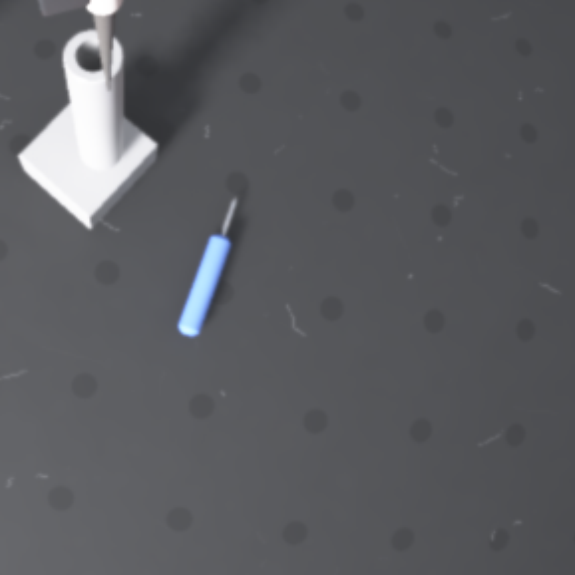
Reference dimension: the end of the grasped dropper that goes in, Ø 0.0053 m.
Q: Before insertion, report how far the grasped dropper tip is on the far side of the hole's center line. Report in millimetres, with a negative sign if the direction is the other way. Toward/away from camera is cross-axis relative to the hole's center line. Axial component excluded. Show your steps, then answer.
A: Bottom at (108, 89), hole at (93, 55)
Gap along the axis ≈ 8.2 mm
Pushed straight in, it lands at (109, 100)
Its miss has a component of 46.4 px closer to the camera
Scale that way ≈ 3.14 px/mm
Offset = 46.4 / 3.14 = 14.8 mm
=> -14.8
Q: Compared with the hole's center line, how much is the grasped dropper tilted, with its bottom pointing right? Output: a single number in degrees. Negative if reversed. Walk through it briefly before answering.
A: Bottom at (108, 89)
30 mm back along its center line: (105, 38)
If it were straight, that would be at (105, 38)
The difference has a component of 0.0 px left
At about 4.23 px/mm, that's 0.0 / 4.23 = 0.0 mm
Its back end leans asin(0.0 / 30) = 0° that way
=> 0
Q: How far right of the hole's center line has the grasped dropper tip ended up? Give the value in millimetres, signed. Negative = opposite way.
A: 3.6
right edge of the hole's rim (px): (111, 54)
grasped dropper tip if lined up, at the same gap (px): (92, 42)
